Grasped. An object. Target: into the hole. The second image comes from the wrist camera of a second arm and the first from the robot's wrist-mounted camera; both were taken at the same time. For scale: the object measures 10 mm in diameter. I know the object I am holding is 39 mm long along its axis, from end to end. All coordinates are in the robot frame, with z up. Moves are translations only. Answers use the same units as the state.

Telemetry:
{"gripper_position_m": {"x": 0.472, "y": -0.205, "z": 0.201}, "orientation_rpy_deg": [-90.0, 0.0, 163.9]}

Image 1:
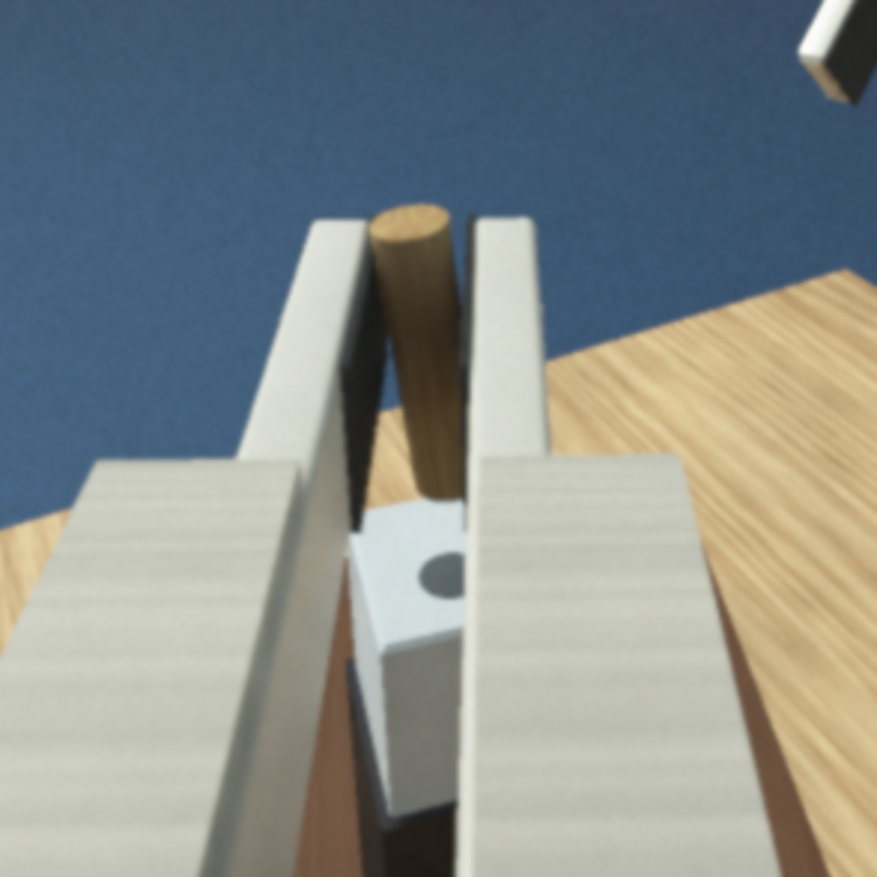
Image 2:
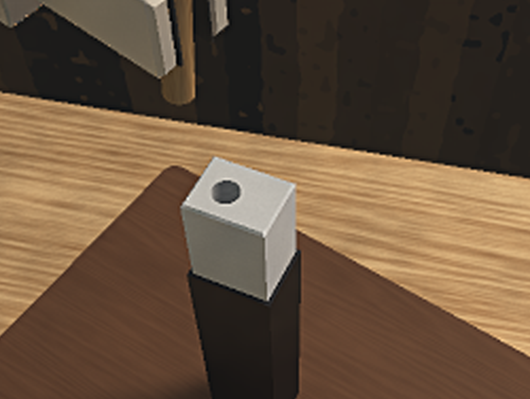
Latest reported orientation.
[-90.0, 0.0, 163.9]
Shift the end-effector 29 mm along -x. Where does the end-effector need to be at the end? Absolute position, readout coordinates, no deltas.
{"x": 0.443, "y": -0.205, "z": 0.201}
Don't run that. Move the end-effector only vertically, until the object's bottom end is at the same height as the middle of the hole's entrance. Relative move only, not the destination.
{"x": 0.000, "y": 0.000, "z": -0.031}
